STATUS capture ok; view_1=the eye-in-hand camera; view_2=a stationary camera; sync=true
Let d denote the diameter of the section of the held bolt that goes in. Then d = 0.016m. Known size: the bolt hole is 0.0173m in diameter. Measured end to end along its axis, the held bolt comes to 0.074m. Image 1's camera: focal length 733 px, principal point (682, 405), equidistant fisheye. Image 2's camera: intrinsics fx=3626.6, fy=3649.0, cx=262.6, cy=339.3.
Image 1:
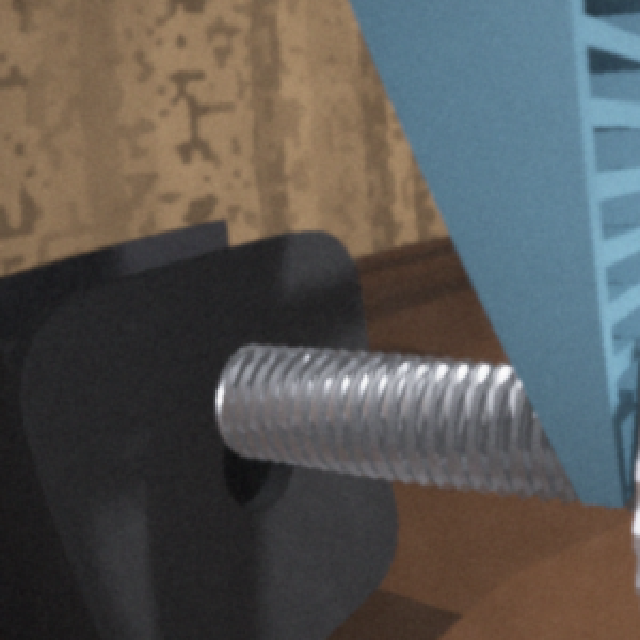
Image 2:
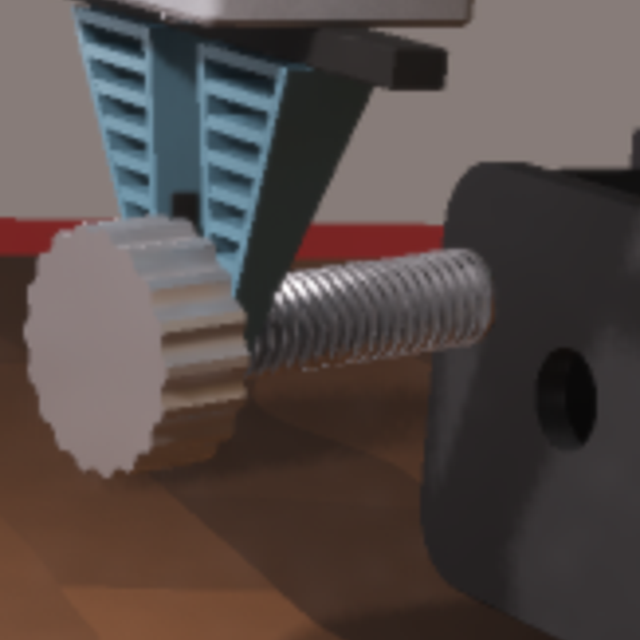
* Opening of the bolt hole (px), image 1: (260, 460)
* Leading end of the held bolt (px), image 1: (249, 400)
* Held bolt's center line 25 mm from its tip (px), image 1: (399, 417)
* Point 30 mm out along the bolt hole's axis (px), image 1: (401, 482)
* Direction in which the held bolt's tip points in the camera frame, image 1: [-0.99, -0.09, 0.12]
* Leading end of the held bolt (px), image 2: (468, 296)
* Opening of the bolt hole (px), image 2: (566, 399)
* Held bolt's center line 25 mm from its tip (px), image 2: (348, 313)
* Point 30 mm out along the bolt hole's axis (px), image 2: (413, 409)
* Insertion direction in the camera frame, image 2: [0.85, -0.04, 0.52]
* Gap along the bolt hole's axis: 14 mm
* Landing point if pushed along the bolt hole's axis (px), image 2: (536, 293)
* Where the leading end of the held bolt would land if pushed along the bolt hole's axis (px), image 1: (192, 394)
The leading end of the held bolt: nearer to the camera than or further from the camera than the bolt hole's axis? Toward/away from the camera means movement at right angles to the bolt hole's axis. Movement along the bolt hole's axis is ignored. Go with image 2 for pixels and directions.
Further
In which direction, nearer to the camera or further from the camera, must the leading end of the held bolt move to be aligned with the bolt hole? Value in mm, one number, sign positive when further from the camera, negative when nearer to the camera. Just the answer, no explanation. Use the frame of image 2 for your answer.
-7
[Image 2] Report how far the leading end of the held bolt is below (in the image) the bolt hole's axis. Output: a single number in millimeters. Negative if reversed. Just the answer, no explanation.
-18
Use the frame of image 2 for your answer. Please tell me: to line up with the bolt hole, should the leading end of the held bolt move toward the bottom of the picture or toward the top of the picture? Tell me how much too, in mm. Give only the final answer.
18 mm down
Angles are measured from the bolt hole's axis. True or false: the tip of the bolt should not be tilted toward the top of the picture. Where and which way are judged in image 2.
True
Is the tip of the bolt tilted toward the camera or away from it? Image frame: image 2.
away
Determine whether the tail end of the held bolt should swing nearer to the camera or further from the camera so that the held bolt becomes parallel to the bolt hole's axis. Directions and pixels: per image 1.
Nearer
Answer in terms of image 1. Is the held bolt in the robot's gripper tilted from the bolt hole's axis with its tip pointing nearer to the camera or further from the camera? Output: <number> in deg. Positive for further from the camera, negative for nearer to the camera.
-7
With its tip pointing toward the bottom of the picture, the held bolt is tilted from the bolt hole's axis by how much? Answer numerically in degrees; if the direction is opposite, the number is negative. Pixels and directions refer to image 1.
-1
